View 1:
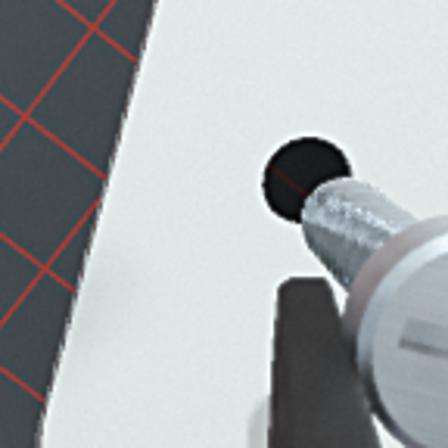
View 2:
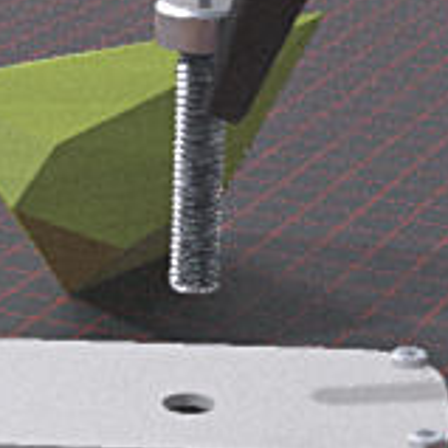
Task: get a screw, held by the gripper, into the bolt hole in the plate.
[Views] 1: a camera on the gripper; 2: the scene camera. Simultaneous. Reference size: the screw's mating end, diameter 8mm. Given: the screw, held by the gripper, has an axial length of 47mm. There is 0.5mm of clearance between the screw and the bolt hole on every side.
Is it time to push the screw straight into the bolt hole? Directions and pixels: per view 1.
Yes. It's lined up and straight, so slide it straight in.
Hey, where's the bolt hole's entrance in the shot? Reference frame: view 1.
(307, 182)
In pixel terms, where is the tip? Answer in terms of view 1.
(344, 221)
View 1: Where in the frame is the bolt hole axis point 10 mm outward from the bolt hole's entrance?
(325, 198)
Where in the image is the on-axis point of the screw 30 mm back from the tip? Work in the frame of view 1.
(421, 293)
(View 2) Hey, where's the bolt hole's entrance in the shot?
(188, 403)
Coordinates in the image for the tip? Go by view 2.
(194, 285)
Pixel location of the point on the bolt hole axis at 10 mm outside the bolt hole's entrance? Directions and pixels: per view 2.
(190, 348)
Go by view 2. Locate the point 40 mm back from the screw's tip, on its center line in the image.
(203, 45)
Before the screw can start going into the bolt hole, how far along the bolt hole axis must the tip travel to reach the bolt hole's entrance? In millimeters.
21 mm
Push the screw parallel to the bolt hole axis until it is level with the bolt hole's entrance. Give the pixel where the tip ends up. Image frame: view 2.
(189, 403)
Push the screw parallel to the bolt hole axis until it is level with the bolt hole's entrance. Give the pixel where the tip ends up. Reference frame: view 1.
(306, 184)
